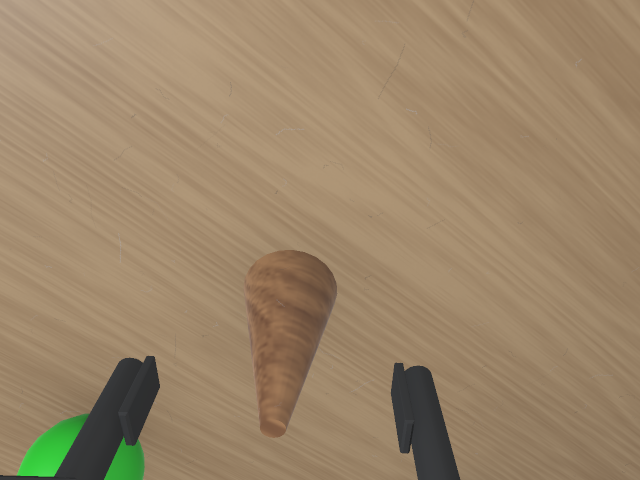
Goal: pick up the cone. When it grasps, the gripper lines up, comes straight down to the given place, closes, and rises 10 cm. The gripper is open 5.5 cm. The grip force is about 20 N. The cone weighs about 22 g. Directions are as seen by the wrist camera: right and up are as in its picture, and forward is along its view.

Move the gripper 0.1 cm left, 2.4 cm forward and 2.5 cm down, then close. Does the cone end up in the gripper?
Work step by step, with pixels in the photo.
Open fingertips: (182, 435) and (375, 440)
Their height above the table: 7.5 cm
Way in: clear.
Between the pads: nothing. They close 0.3 cm short of it.
Answer: No

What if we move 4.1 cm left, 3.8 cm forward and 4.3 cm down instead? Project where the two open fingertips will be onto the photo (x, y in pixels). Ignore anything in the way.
(70, 474) and (244, 479)

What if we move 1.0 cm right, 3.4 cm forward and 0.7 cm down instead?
(227, 363) and (406, 368)

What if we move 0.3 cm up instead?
(158, 356) and (392, 362)

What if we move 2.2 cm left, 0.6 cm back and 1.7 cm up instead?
(52, 299) and (299, 306)
